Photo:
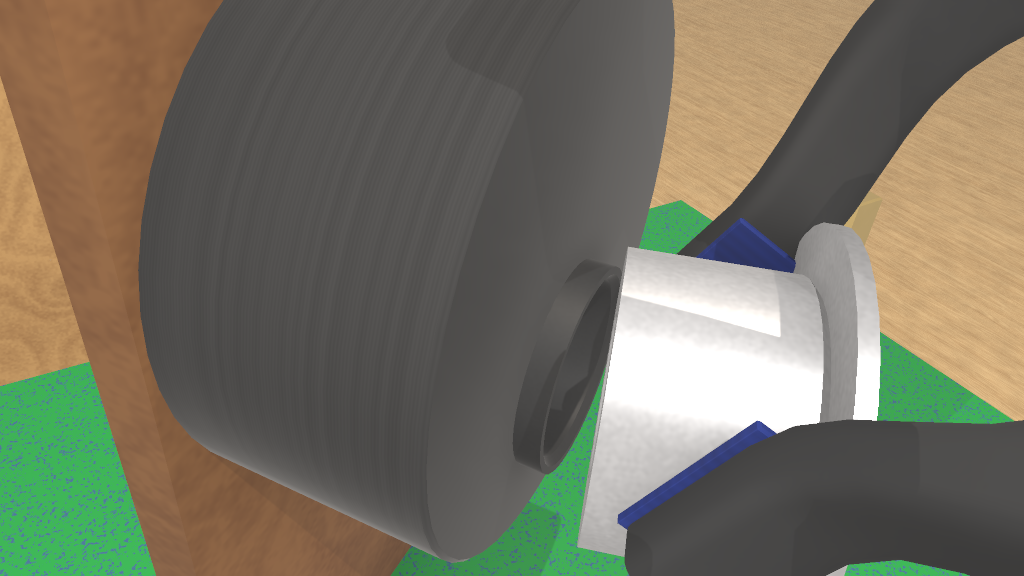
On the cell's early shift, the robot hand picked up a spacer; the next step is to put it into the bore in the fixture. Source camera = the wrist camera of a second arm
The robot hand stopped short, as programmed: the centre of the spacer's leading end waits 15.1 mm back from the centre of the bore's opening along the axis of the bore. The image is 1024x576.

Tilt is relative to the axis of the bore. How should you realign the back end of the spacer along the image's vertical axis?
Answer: Tilt it down
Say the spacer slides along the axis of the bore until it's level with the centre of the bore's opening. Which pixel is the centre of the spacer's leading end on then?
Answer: (493, 353)
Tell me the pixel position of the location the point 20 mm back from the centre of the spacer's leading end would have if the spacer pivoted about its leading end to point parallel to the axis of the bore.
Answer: (765, 452)
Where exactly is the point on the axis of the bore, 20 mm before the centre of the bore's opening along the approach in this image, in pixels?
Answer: (679, 404)
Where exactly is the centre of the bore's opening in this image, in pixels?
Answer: (584, 370)
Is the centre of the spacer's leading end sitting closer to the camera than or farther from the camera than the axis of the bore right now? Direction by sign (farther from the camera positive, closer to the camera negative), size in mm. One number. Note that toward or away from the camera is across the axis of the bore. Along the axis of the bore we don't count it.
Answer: -61
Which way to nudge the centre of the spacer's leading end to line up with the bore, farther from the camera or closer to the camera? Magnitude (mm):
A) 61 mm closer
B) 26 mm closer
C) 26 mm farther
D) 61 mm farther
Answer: D
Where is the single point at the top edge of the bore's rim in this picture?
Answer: (615, 283)
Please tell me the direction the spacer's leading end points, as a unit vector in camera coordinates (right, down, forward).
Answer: [-0.98, -0.17, 0.12]
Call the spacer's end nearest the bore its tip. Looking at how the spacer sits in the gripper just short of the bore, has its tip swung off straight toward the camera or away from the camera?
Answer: Its tip has swung 10° toward the camera.
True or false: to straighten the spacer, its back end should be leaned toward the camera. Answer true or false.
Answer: true
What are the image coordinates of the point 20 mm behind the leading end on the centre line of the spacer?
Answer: (767, 424)
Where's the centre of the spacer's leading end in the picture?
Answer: (602, 393)
